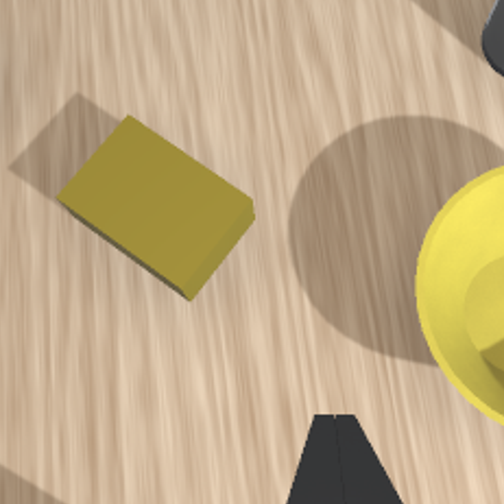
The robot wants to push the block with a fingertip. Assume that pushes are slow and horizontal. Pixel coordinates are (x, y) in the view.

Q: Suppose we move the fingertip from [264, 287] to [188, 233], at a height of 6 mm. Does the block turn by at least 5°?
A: No
